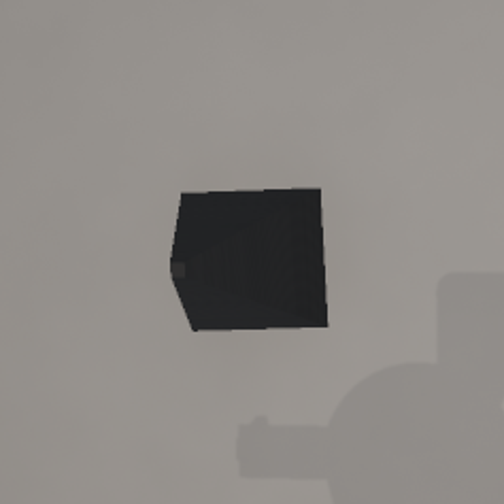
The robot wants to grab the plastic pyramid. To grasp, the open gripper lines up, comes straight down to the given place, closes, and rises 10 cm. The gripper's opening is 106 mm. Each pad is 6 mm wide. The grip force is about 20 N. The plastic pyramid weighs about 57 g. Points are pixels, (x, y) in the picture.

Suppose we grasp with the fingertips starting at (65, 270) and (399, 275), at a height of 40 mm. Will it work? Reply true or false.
true
